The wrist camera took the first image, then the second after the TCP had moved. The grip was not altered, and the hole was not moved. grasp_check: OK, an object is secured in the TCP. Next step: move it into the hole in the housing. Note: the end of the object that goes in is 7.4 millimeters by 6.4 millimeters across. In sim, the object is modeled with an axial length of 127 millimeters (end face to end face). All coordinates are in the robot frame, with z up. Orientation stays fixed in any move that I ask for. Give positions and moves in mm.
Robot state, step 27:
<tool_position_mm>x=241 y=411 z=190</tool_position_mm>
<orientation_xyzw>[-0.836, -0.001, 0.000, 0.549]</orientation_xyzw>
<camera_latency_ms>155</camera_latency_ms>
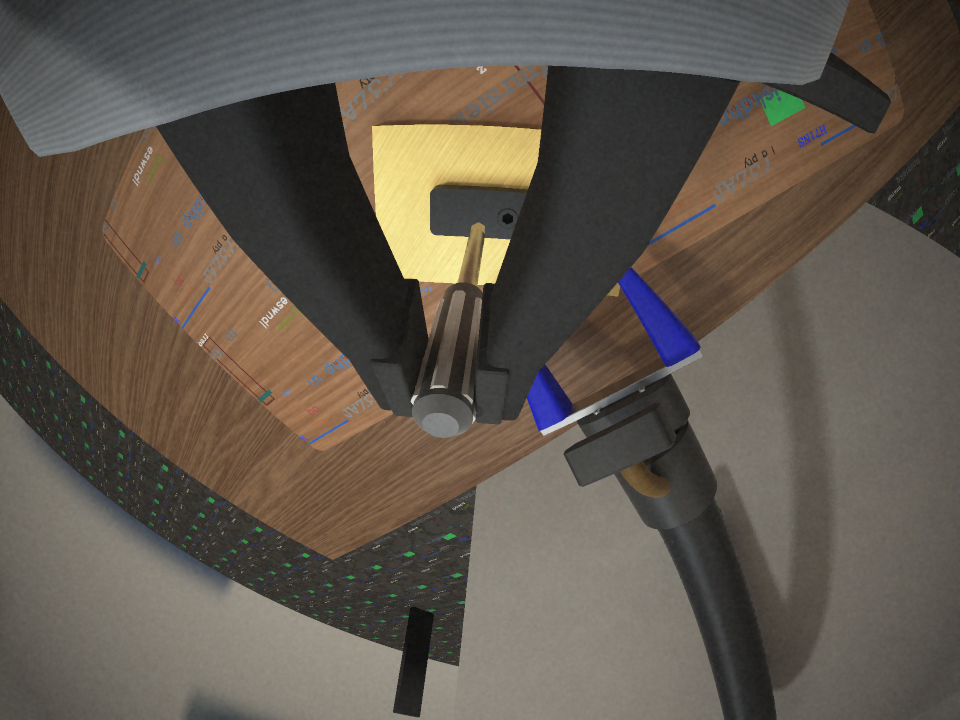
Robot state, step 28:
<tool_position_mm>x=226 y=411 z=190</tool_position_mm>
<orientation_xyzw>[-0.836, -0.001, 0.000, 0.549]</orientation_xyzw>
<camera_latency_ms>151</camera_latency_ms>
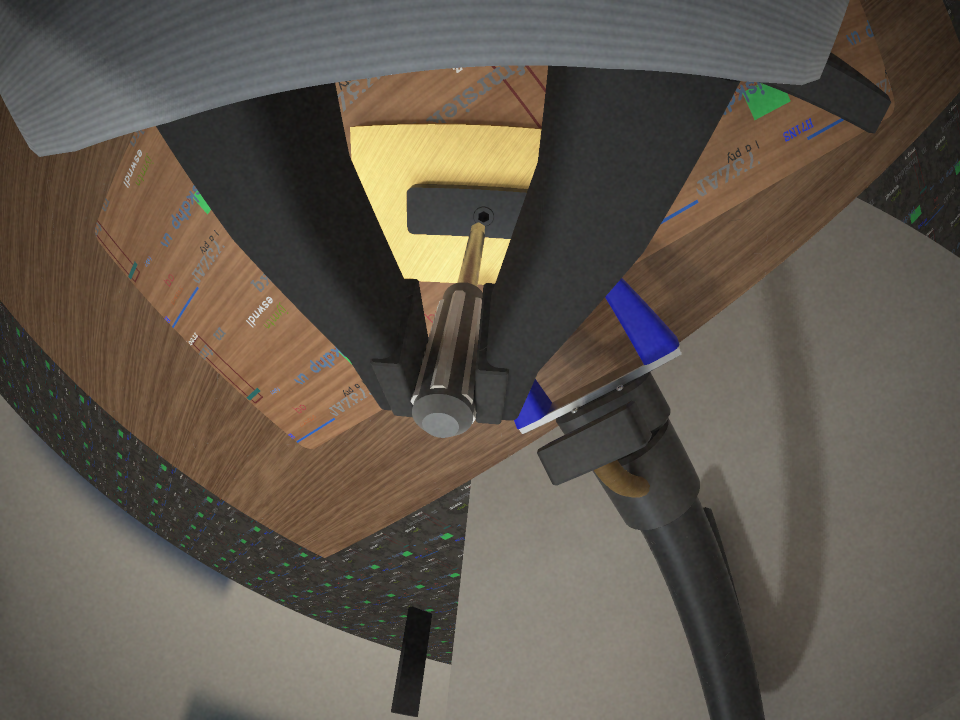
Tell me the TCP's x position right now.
226
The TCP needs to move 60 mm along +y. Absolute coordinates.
x=226 y=471 z=190
